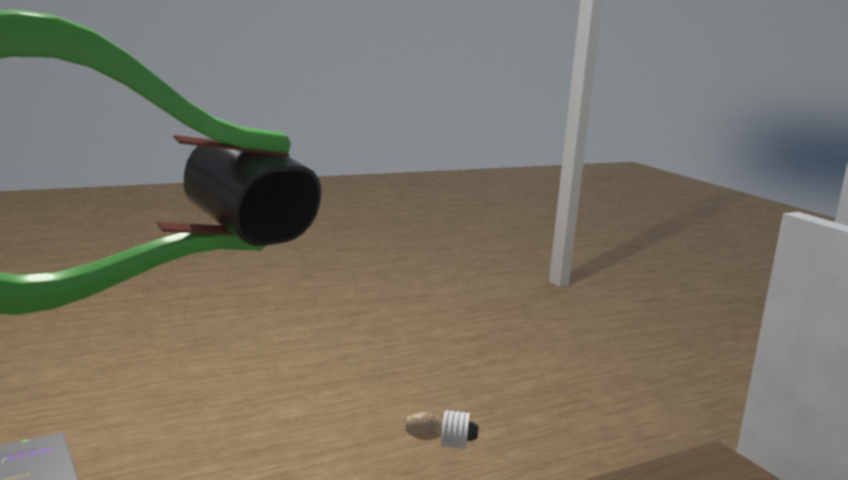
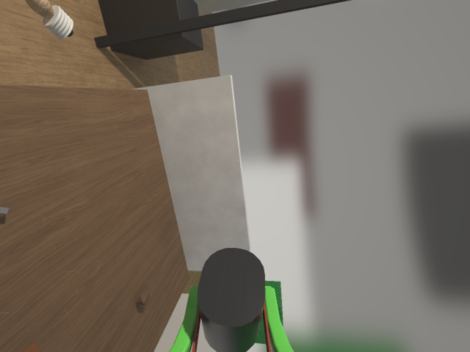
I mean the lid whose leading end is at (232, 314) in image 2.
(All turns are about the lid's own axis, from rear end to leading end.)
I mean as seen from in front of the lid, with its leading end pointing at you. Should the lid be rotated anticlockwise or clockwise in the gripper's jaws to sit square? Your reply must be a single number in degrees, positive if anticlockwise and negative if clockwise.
-6
